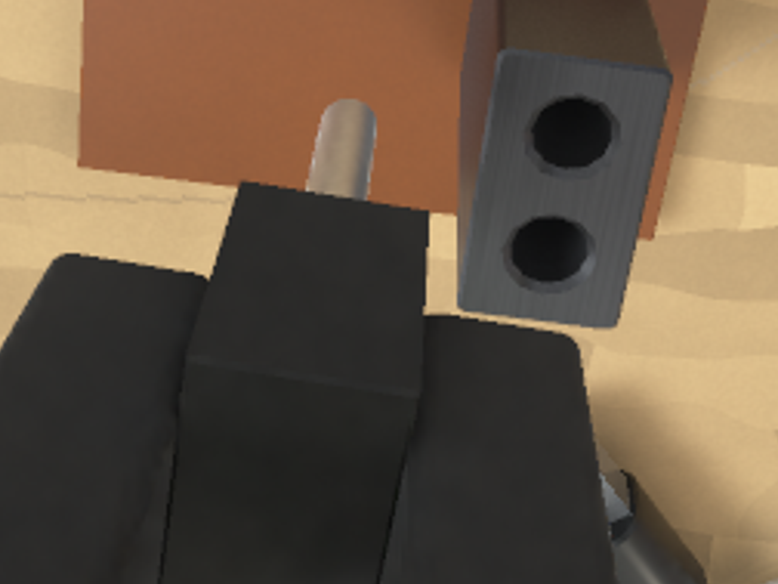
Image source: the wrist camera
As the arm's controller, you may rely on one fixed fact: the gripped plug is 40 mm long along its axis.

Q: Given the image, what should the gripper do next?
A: Turn the gripped plug 2 degrees anticlockwise, as seen from its back end. Move the gripped plug 19 mm to the right and 1 mm further from the camera. Then slide it straight in.

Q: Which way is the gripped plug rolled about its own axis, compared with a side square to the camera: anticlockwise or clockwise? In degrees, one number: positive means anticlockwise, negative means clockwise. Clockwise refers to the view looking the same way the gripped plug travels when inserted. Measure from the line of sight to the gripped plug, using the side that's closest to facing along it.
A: 0
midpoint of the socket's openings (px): (560,197)
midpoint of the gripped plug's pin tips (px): (339,183)
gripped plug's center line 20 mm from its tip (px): (313,330)
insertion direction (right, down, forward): [0.03, -0.37, 0.93]
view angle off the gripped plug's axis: 32 degrees
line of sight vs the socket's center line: 32 degrees
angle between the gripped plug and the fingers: 5 degrees
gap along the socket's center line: 1 mm
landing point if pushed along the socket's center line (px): (340,176)
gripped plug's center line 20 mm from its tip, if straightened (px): (313,330)
